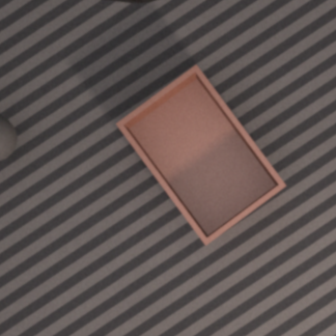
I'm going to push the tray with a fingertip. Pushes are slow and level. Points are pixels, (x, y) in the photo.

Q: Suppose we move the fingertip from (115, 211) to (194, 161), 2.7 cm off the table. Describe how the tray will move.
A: It slides along with almost no turn.
